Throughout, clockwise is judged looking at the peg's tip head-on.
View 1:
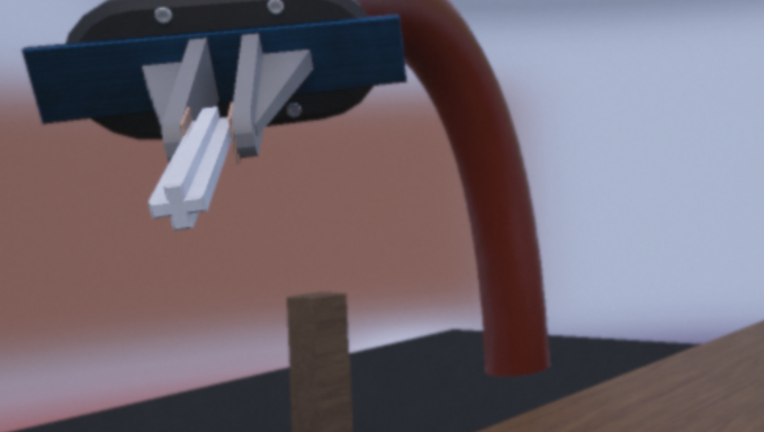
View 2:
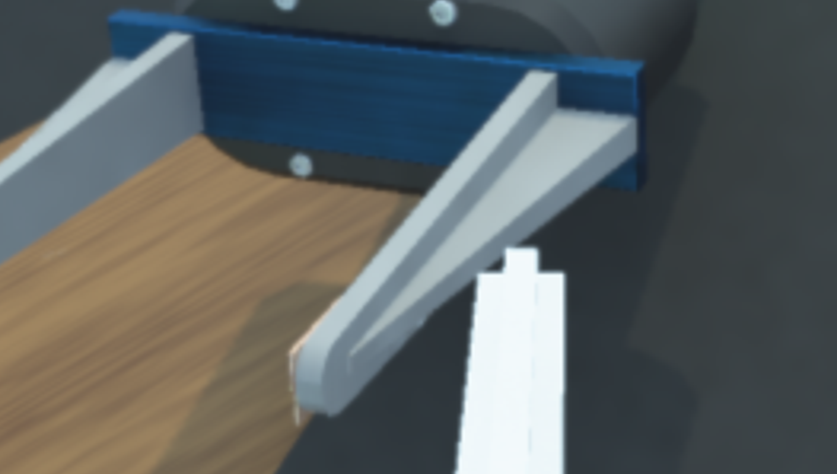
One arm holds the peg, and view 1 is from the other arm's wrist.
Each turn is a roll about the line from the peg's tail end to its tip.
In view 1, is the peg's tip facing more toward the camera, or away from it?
toward
